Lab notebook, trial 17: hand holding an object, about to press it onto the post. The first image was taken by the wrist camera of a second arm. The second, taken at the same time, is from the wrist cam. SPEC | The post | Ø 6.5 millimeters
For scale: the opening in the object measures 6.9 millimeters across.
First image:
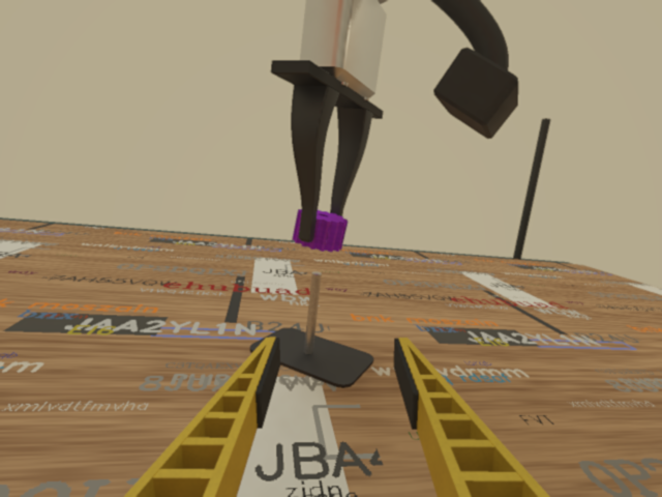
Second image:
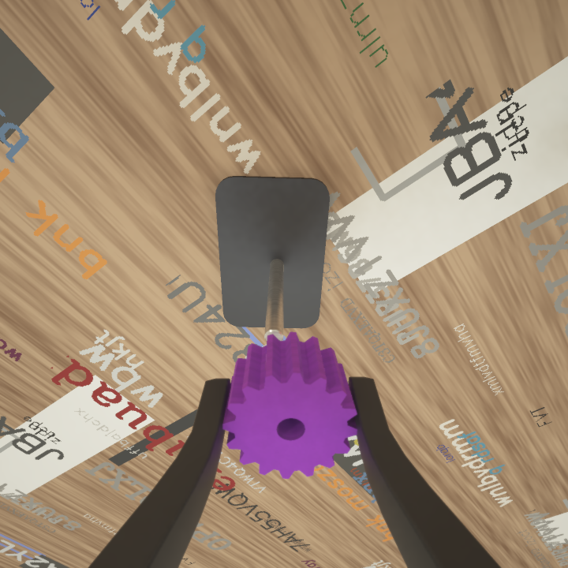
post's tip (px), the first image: (316, 272)
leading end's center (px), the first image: (316, 243)
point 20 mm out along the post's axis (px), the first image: (320, 243)
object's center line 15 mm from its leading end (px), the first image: (321, 220)
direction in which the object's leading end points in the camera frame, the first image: [-0.22, 0.94, 0.26]
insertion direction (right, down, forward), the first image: [-0.11, 0.98, 0.19]
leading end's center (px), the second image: (288, 381)
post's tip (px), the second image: (273, 338)
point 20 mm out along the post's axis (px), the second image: (271, 380)
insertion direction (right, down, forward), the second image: [0.00, -0.49, 0.87]
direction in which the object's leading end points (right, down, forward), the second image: [-0.02, -0.37, 0.93]
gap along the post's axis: 20 mm
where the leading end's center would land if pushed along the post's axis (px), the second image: (287, 337)
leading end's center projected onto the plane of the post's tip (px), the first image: (313, 274)
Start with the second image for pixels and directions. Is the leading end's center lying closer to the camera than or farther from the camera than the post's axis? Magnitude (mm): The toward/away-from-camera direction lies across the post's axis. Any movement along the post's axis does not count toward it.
0 mm
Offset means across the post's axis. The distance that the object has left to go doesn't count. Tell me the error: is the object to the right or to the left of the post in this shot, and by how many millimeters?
To the right, 5 millimeters
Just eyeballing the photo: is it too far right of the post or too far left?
It's too far right.
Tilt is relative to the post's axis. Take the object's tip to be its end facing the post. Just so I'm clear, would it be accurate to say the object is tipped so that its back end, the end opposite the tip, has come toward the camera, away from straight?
Yes
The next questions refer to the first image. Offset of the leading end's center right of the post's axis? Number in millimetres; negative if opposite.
-2
